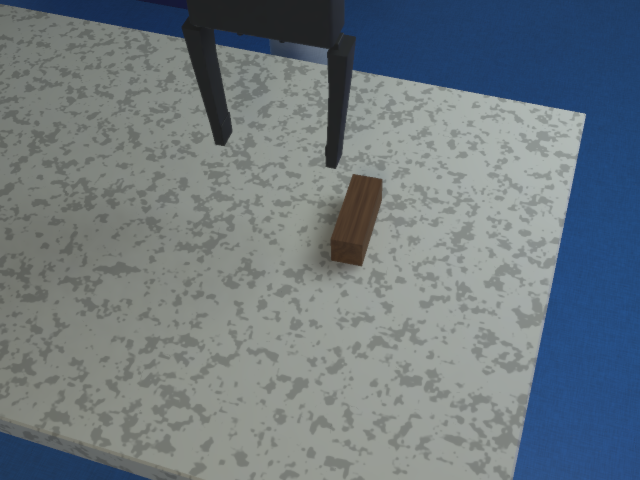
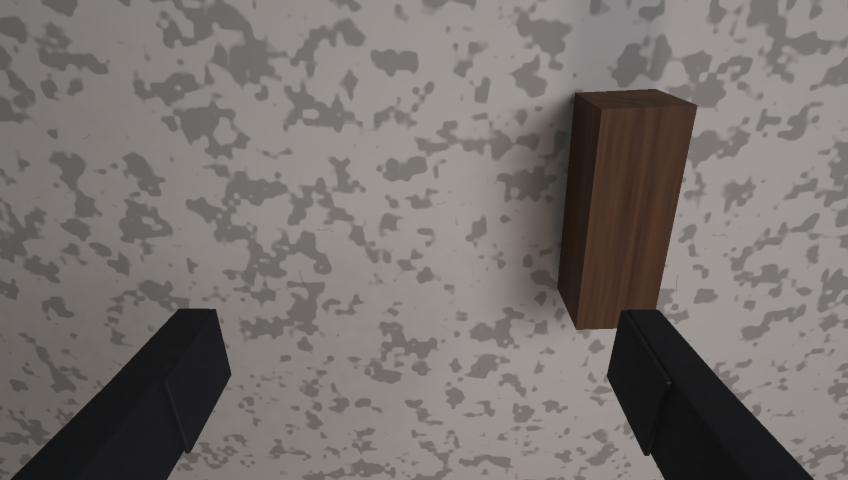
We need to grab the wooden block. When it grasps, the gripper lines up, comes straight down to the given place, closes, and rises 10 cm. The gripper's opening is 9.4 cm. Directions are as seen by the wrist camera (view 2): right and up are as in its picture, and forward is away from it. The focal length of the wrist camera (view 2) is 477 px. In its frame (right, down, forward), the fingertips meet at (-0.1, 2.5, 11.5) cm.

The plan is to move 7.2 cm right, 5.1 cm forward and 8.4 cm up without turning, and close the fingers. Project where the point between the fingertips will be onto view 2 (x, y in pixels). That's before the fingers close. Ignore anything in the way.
(627, 70)

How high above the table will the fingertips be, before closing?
0.5 cm

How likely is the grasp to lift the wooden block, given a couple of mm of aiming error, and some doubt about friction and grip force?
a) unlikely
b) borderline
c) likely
b

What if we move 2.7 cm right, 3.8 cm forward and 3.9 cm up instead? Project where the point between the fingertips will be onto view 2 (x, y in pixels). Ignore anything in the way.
(503, 197)

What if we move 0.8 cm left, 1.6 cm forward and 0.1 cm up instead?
(390, 328)

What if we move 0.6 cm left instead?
(394, 343)

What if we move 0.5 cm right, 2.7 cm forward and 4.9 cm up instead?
(436, 158)
